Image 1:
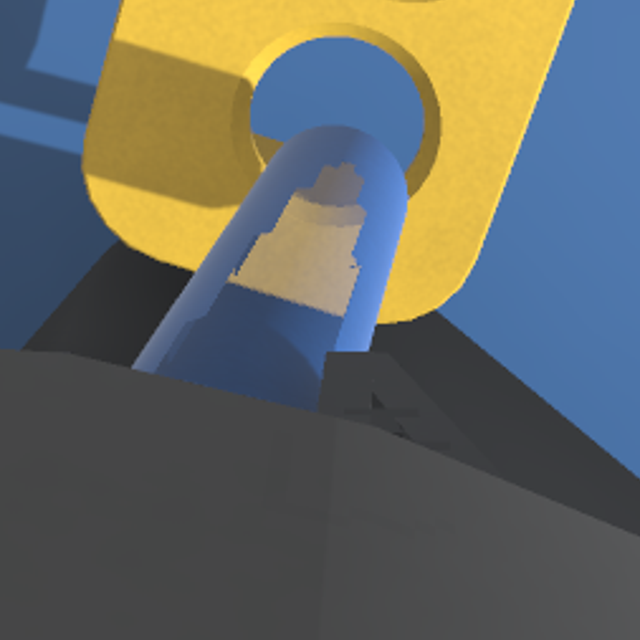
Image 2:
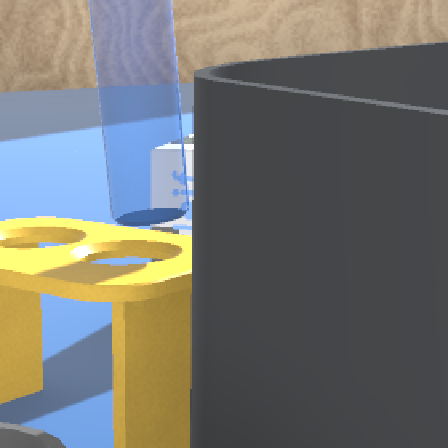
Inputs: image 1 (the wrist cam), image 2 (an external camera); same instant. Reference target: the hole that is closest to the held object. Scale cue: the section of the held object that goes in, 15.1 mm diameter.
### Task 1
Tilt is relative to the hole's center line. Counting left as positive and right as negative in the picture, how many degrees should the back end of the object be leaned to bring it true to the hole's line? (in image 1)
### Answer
-4.8°
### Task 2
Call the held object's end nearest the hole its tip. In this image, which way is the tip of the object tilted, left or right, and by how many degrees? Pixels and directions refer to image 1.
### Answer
Right, 4.8 degrees
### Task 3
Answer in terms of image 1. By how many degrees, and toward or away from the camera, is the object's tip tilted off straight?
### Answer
3.3 degrees, away from the camera.
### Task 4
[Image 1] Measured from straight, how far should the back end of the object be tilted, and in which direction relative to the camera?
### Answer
3.3°, away from the camera
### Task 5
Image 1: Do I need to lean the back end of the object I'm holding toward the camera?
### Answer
No.
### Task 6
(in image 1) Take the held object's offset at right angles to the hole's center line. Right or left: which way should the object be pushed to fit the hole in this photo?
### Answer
It should be pushed to the left.
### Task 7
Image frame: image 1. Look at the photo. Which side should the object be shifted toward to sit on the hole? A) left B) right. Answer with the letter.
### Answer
A
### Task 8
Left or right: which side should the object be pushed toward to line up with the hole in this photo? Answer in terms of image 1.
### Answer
left
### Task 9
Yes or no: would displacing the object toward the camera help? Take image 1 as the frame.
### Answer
Yes
